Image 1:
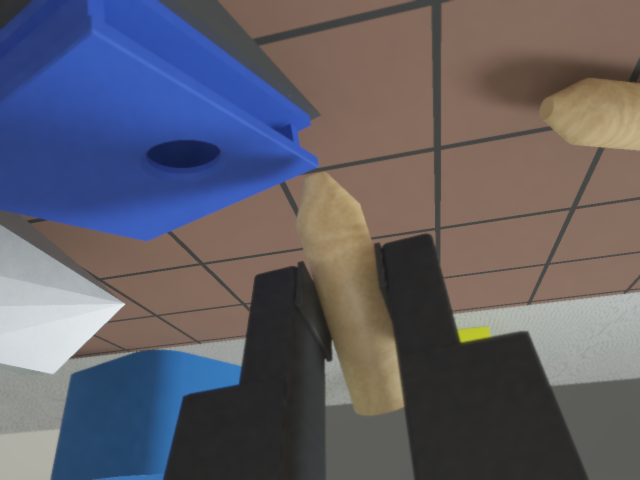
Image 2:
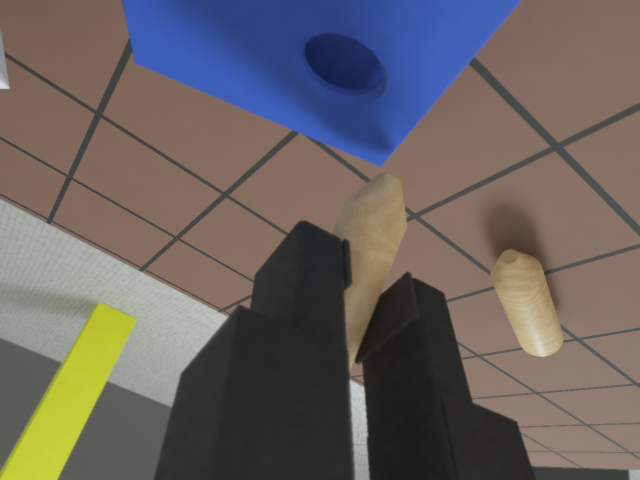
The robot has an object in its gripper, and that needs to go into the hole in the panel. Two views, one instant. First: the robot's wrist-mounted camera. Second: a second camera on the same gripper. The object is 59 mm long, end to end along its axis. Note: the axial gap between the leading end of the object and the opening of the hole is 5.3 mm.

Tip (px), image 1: (315, 175)
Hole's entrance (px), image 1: (185, 162)
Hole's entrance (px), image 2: (339, 72)
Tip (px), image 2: (390, 177)
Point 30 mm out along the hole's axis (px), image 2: (291, 197)
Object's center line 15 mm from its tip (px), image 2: (367, 232)
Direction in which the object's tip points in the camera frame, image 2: [0.38, -0.93, 0.03]
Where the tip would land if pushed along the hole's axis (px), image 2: (395, 160)
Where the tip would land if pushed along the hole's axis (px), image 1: (311, 157)

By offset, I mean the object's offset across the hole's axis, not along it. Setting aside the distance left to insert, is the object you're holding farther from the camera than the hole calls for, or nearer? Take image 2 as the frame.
Farther

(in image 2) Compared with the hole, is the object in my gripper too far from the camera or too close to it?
It's too far from the camera.

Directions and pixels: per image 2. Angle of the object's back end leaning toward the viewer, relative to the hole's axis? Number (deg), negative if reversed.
-17

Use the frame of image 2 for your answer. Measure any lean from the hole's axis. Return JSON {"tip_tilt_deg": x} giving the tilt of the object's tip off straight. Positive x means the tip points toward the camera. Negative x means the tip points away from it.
{"tip_tilt_deg": 17}

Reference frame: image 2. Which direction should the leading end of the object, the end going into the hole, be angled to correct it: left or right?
left

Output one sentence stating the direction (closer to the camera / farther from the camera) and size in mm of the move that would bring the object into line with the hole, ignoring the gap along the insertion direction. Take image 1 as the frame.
Move it 5 mm closer to the camera.

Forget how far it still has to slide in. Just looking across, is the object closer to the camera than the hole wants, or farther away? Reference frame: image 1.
farther away

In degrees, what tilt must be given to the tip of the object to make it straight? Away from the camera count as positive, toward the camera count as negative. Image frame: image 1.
+15°

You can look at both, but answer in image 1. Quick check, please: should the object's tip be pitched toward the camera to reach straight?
No
